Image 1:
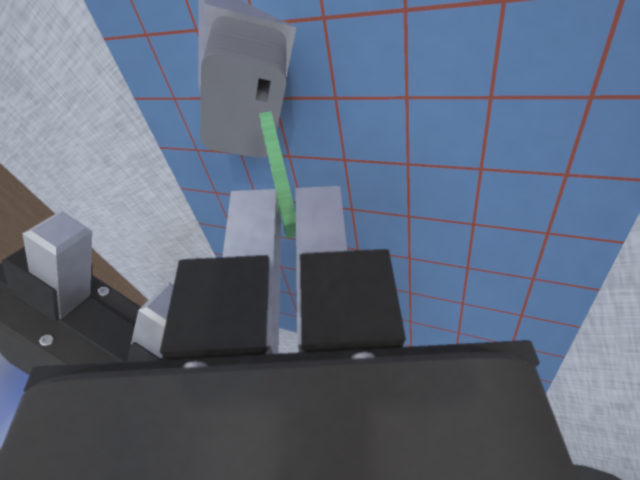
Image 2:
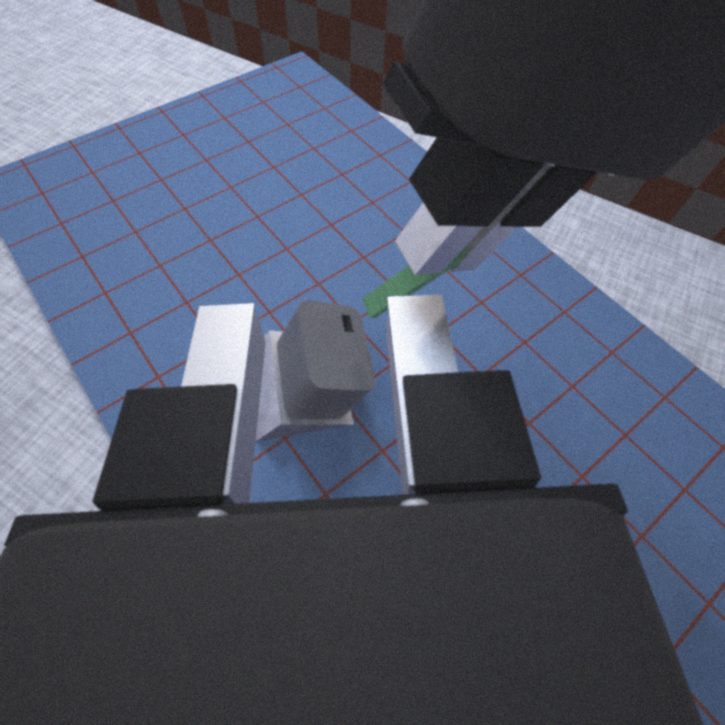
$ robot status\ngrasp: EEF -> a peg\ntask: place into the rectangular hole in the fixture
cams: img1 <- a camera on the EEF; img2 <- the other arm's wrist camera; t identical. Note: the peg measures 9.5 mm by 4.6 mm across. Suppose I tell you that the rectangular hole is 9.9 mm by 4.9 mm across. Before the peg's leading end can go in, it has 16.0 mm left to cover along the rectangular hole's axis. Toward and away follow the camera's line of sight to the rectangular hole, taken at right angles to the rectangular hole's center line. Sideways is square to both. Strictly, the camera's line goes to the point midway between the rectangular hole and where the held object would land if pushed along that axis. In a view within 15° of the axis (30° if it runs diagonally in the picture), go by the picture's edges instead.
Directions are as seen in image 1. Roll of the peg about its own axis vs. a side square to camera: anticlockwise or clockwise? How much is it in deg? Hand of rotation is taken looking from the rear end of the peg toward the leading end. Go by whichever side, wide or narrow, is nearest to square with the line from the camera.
Clockwise, 2 deg
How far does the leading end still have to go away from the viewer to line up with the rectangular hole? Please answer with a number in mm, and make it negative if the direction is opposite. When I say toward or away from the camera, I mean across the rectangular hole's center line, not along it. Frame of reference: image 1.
-2.6
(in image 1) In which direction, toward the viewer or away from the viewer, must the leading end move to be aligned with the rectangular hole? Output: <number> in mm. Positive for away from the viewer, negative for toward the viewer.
-2.6
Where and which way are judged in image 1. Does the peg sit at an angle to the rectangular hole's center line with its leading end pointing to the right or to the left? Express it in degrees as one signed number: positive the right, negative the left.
-12
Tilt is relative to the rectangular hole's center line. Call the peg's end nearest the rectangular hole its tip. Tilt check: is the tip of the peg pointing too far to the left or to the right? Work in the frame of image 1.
left
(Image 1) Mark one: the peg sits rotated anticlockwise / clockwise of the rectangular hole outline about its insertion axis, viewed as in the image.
anticlockwise
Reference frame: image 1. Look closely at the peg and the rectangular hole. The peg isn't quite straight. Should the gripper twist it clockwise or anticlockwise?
clockwise
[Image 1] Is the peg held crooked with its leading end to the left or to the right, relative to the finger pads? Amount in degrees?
Left, 11 deg
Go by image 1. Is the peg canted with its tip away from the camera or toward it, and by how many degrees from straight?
Tip toward the camera, 7°
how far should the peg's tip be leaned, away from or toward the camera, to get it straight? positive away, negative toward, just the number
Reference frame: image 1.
+7°
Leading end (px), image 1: (266, 121)
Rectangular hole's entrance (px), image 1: (263, 90)
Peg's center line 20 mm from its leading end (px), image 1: (276, 162)
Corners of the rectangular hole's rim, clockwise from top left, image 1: (258, 77), (271, 80), (267, 102), (255, 100)
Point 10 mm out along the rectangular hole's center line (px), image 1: (261, 105)
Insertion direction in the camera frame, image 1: [-0.05, -0.81, 0.59]
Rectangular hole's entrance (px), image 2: (347, 323)
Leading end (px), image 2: (368, 308)
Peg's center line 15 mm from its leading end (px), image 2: (392, 292)
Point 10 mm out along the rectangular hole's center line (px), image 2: (356, 311)
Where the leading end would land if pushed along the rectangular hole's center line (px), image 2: (352, 328)
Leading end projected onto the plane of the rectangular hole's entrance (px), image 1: (268, 97)
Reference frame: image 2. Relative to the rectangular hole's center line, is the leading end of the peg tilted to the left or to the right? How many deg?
Left, 14 deg
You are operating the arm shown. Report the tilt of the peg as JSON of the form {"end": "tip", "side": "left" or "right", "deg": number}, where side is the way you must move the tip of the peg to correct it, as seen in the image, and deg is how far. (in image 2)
{"end": "tip", "side": "right", "deg": 14}
